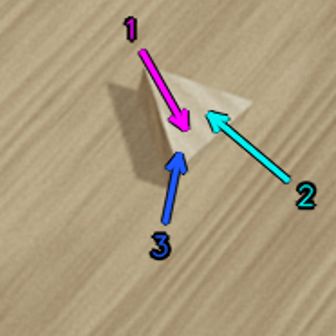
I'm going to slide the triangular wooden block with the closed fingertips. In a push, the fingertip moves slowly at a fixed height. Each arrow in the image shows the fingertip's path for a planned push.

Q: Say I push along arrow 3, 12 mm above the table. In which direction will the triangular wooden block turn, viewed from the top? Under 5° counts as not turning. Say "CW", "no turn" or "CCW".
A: no turn
